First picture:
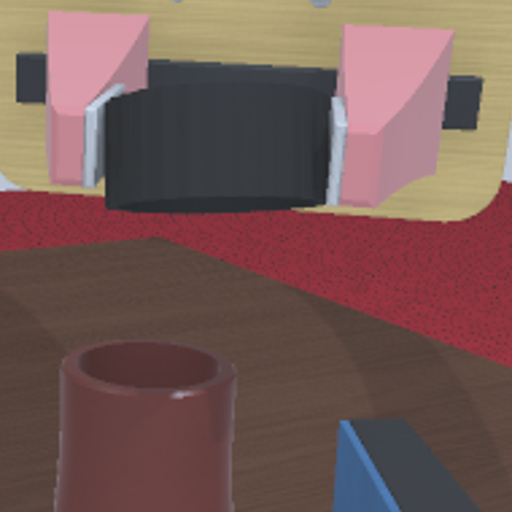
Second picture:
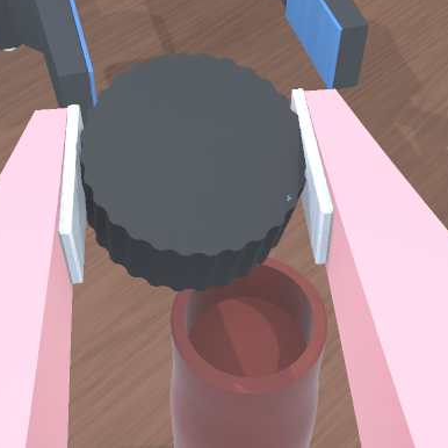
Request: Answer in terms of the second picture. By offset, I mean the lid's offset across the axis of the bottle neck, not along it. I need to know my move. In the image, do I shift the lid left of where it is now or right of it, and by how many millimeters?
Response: Right of it, 13.3 mm
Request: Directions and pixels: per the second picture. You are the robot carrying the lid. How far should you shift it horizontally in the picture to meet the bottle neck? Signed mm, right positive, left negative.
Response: +13.3 mm
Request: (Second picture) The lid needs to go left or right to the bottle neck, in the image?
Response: Right
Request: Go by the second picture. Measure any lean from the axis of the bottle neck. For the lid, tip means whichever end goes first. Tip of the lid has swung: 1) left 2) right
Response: 1
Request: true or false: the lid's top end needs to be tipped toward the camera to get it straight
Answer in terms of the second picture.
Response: false
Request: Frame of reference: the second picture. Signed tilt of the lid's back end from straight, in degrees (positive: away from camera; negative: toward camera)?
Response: -14°
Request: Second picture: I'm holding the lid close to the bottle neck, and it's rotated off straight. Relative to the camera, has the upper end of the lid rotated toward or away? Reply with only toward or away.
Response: toward
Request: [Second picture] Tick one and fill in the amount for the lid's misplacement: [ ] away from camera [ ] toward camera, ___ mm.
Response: Away from camera, 7.6 mm
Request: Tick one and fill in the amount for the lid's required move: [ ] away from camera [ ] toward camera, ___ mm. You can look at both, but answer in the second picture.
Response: Toward camera, 7.6 mm
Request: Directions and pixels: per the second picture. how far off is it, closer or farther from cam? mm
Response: farther, 7.6 mm
